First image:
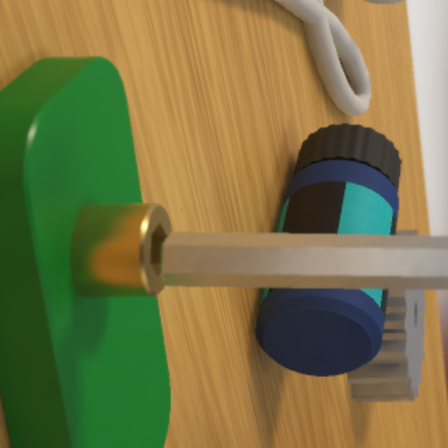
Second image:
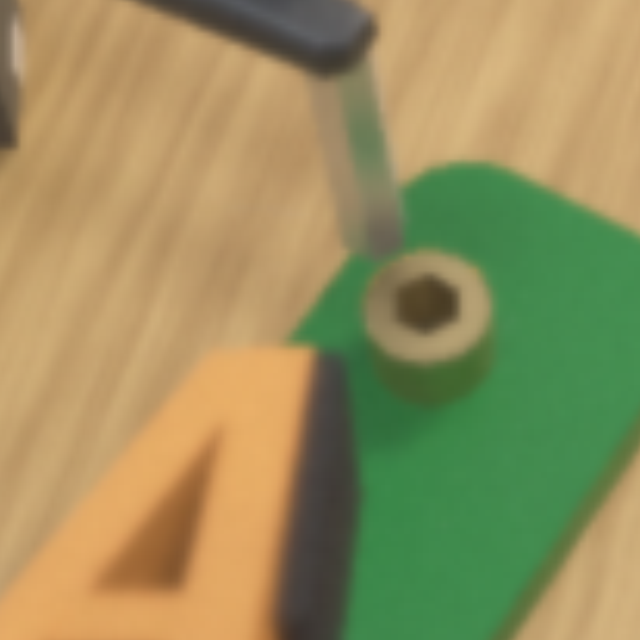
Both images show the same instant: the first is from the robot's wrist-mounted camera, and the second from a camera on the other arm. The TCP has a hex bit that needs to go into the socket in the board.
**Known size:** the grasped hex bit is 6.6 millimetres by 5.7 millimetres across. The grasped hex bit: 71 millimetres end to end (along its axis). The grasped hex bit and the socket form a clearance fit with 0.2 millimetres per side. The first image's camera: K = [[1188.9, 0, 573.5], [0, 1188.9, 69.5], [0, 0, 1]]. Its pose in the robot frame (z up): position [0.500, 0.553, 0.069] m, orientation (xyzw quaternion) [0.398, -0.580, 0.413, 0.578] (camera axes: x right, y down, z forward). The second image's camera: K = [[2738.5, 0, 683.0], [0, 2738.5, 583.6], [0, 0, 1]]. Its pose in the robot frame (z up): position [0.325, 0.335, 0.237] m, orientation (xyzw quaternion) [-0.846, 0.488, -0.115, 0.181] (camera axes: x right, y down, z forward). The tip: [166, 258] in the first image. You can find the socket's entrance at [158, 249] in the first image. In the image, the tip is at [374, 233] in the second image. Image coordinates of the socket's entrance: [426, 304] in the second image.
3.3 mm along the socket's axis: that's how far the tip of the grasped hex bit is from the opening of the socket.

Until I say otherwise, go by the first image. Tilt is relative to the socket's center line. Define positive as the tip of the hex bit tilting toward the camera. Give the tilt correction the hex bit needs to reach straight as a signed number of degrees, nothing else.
-2
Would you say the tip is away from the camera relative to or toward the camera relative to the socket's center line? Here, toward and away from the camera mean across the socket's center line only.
toward
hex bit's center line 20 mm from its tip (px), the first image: [331, 261]
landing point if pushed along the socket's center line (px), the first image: [138, 259]
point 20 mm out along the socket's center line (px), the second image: [411, 185]
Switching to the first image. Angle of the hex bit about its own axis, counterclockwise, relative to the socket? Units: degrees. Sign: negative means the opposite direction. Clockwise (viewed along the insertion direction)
1
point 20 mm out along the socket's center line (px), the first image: [315, 246]
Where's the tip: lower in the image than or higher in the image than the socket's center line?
lower
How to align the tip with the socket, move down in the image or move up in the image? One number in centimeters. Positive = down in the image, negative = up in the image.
-0.12
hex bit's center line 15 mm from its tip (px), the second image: [357, 149]
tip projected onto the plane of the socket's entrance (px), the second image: [377, 253]
